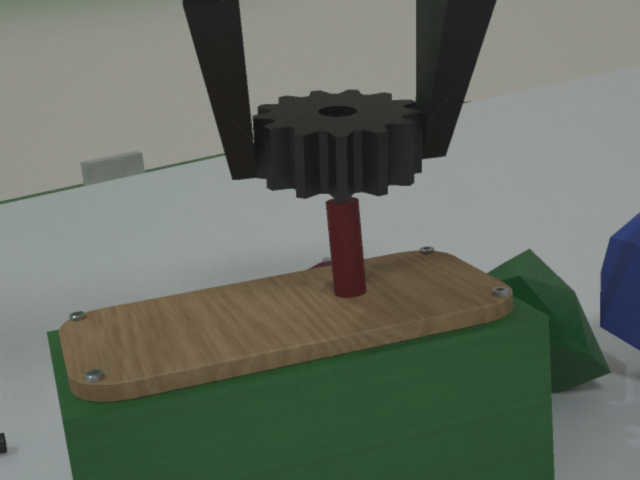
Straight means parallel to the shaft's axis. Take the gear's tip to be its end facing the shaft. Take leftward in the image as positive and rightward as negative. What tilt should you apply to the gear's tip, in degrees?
-4°
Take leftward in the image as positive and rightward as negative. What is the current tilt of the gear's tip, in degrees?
4°
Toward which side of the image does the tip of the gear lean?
Left
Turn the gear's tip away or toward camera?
toward
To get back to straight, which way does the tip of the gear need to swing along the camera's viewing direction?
Toward the camera
